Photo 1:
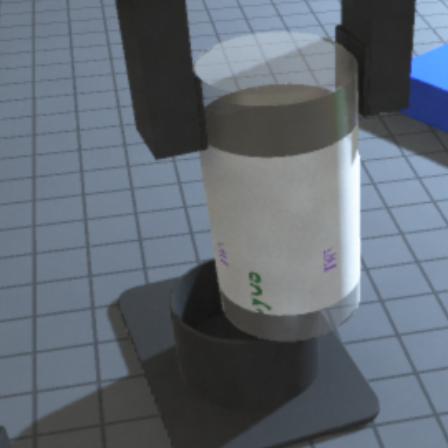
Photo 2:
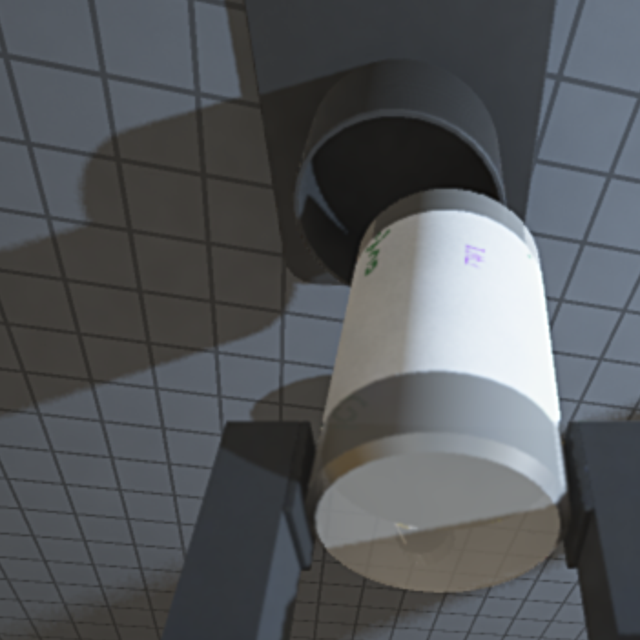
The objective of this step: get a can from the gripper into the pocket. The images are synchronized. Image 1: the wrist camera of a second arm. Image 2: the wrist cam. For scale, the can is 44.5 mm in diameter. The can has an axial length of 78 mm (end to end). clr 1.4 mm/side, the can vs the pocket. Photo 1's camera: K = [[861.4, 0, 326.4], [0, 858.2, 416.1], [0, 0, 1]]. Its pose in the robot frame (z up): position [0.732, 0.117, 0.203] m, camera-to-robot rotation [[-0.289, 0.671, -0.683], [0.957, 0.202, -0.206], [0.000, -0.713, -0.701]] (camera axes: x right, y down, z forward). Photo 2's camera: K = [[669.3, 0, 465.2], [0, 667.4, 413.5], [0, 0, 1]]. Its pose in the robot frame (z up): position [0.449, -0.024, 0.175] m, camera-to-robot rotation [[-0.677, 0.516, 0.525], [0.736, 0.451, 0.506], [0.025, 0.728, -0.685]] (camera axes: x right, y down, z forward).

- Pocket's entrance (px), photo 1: (244, 294)
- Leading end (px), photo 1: (291, 301)
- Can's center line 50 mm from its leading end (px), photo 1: (280, 159)
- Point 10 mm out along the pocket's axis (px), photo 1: (242, 269)
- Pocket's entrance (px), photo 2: (400, 216)
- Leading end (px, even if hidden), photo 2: (448, 268)
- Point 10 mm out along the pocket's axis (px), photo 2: (398, 240)
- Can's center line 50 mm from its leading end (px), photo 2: (442, 412)
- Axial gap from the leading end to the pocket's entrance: 2.3 mm
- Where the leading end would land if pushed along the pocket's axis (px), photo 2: (448, 263)
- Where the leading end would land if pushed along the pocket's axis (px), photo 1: (291, 307)
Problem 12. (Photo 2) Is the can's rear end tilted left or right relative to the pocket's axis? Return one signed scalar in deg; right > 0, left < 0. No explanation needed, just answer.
-2
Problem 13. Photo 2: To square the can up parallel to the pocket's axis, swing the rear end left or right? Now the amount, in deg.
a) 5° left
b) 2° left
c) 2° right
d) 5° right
c
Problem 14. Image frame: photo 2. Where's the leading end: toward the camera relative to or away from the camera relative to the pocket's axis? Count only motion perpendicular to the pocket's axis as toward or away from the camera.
Away
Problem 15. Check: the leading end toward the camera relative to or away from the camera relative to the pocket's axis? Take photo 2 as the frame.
Away
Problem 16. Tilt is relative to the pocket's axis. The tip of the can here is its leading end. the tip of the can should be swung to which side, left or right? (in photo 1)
left
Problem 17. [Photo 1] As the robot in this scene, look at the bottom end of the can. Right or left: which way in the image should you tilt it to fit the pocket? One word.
left
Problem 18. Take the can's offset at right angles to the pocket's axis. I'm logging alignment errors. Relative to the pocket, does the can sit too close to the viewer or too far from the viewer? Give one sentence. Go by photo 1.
It sits too close to the viewer.
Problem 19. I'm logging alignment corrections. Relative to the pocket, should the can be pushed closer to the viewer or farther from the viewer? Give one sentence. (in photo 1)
It should be pushed farther from the viewer.
